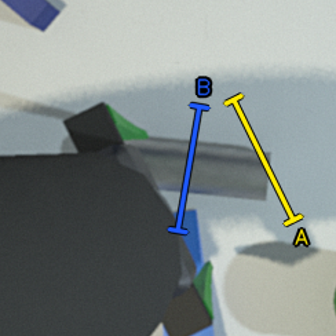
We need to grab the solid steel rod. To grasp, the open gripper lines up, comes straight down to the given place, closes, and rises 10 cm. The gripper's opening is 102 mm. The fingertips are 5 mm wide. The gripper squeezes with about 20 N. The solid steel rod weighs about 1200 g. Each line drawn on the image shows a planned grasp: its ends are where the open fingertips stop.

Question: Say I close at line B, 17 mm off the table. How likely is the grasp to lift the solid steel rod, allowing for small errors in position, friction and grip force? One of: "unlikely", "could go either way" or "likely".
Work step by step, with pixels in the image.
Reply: Open fingertips: (177, 230) and (199, 106)
Way in: clear.
The fingers overlap it by 22 mm from their tips.
Width at the pads: 39 mm
Once gripped, the pads press on it head-on.
Weight: about 1200 g
Center of mass: (191, 168), 3 mm horizontally from the middle of where it's gripped
The pads can hold that.
Answer: likely
